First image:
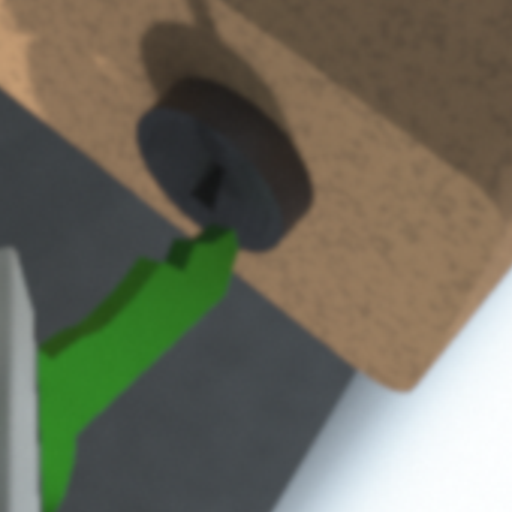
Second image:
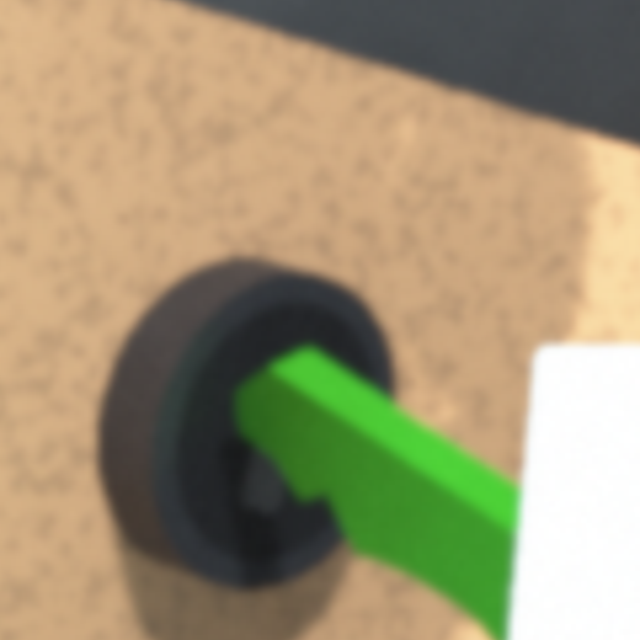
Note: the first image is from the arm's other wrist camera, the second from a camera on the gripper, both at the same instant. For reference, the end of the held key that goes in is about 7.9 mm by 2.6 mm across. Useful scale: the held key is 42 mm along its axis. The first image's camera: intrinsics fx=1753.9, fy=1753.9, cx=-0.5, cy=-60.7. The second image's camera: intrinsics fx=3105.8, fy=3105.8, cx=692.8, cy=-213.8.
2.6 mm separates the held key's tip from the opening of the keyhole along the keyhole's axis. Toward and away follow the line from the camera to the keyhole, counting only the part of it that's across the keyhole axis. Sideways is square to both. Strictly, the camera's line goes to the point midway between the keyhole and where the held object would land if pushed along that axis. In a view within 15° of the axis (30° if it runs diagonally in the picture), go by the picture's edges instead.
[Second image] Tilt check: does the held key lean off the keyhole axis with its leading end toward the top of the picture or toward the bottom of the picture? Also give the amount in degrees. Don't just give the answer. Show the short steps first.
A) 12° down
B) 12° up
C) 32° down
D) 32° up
Leading end at (258, 400)
10 mm back along its center line: (377, 482)
If it were straight, that would be at (388, 441)
The difference has a component of 42.6 px toward the bottom of the picture
At about 20.73 px/mm, that's 42.6 / 20.73 = 2.1 mm
Its back end leans asin(2.1 / 10) = 12° that way, so its leading end points toward the top of the picture
Answer: B
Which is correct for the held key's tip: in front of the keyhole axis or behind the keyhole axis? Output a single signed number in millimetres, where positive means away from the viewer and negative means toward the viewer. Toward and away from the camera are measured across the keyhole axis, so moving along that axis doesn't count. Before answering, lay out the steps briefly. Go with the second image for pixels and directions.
The second image: leading end at (258, 400), keyhole at (279, 431)
The first image: leading end at (225, 237), keyhole at (207, 181)
Let g be the gap along the axis, d the offset away from the second image's camera, and s the offset downward in the second image
s ≈ -1.1 mm
In the second image it looks -1.5 mm out along the axis: 0.68 g + 0.73 d = -1.5
In the first image it looks 4.6 mm across the axis (right is positive): -0.99 d - 0.16 s = 4.6
Solving: g = 2.6 mm, d = -4.5 mm
Answer: -4.5
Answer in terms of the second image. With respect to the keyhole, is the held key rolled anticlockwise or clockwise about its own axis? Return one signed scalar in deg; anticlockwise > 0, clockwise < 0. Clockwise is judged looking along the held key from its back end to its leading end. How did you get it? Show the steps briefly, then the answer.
Across its leading end, its midline runs from (237, 410) to (278, 391)
Matched to the keyhole, that would run from (240, 397) to (275, 404)
So it's rolled about 33° anticlockwise
Answer: +33
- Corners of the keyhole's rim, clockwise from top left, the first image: (200, 149), (225, 168), (213, 212), (189, 193)
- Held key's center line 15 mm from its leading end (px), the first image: (121, 330)
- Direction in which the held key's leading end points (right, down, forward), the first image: [0.67, -0.43, 0.61]
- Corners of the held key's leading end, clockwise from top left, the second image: (236, 390), (277, 371), (279, 410), (239, 429)
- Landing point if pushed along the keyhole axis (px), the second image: (226, 391)
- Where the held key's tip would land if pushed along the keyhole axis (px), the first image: (242, 218)
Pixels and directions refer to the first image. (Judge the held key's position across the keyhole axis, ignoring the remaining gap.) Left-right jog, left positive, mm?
4.6 mm
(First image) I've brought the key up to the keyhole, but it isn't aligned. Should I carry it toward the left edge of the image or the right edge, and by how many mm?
The left edge, 4.6 mm
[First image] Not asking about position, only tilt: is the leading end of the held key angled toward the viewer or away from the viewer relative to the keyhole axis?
Away
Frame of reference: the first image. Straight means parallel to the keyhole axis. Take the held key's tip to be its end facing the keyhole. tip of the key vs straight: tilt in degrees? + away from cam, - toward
+11°
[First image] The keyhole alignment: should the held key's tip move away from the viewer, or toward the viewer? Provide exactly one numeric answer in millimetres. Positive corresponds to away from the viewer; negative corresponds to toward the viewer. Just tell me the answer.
-0.5
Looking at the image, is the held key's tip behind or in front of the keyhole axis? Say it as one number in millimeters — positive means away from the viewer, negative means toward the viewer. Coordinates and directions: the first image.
+0.5
